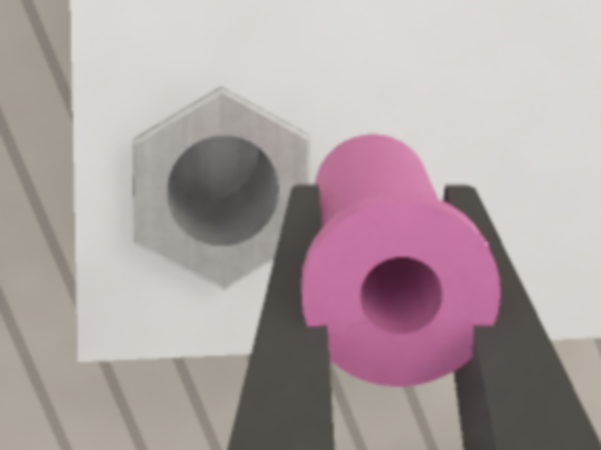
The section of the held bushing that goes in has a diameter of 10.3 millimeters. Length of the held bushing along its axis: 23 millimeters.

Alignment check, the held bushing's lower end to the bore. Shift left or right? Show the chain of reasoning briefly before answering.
Tip at (371, 189), bore at (223, 191)
Gap along the axis ≈ 23.3 mm
Pushed straight in, it lands at (330, 142)
Its miss has a component of 106.9 px right
Scale that way ≈ 9.14 px/mm
Offset = 106.9 / 9.14 = 11.7 mm
Answer: left
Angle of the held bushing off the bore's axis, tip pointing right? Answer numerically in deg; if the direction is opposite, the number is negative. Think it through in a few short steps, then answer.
Tip at (371, 189)
20 mm back along its center line: (396, 278)
If it were straight, that would be at (424, 248)
The difference has a component of 27.5 px left
At about 13.44 px/mm, that's 27.5 / 13.44 = 2.0 mm
Its tail end leans asin(2.0 / 20) = 6° that way, so its tip points right
Answer: 6
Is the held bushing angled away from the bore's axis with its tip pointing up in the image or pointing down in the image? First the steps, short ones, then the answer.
Tip at (371, 189)
20 mm back along its center line: (396, 278)
If it were straight, that would be at (424, 248)
The difference has a component of 29.6 px down in the image
At about 13.43 px/mm, that's 29.6 / 13.43 = 2.2 mm
Its tail end leans asin(2.2 / 20) = 6° that way, so its tip points up in the image
Answer: up
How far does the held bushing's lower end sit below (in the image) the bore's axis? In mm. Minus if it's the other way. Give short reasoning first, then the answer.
Tip at (371, 189), bore at (223, 191)
Gap along the axis ≈ 23.3 mm
Pushed straight in, it lands at (330, 142)
Its miss has a component of 45.6 px up in the image
Scale that way ≈ 9.08 px/mm
Offset = 45.6 / 9.08 = 5.0 mm
Answer: -5.0
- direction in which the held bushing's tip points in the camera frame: [-0.01, -0.20, 0.98]
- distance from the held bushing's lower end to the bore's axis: 12.7 mm
